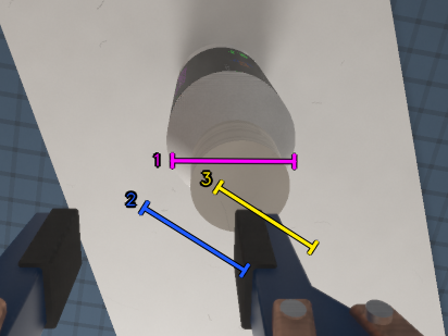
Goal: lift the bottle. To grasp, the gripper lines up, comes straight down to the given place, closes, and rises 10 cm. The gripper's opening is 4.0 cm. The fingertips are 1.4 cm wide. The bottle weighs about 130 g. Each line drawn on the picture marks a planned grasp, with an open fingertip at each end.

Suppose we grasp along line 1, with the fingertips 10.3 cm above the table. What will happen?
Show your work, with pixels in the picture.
Open fingertips: [172, 160] and [294, 161]
Way in: clear.
The fingers overlap it by 2.2 cm from their tips.
Width at the pads: 2.8 cm
Once gripped, the pads press on it about 15° from head-on.
Weight: about 130 g
Center of mass: [225, 114], 0.1 cm horizontally from the middle of where it's gripped
The pads can hold that.
Answer: It's held firmly, and lifts cleanly.
